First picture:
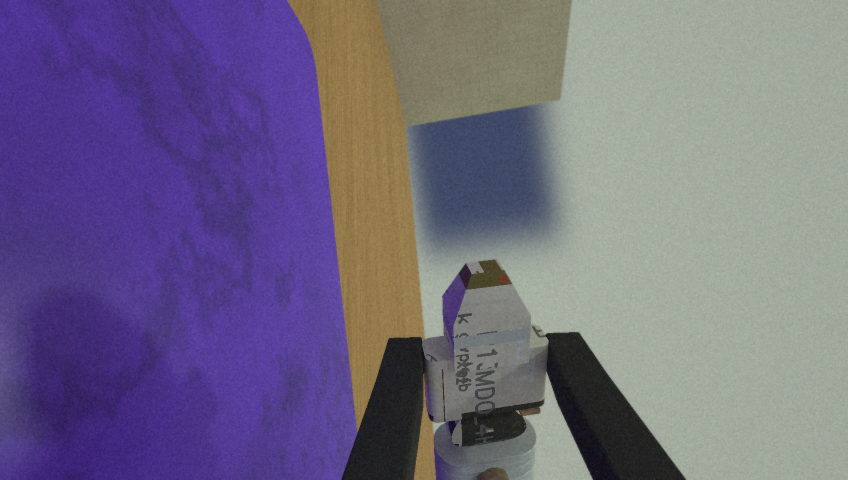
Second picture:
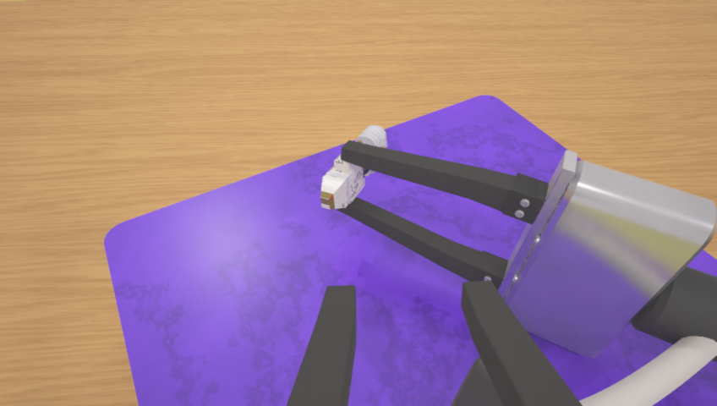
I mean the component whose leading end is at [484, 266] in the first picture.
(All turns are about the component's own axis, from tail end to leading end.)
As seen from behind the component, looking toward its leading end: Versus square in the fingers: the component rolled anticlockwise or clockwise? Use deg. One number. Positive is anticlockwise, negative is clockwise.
-9

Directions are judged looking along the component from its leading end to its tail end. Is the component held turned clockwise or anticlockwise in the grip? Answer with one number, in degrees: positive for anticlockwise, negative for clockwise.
9
